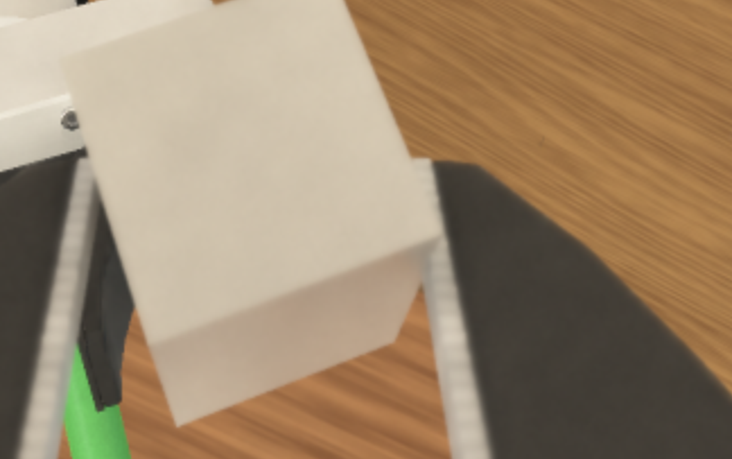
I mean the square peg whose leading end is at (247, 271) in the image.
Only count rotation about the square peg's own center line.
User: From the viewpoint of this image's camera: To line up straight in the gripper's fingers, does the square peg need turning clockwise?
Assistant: Yes
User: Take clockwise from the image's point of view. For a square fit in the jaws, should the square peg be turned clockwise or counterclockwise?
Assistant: Clockwise
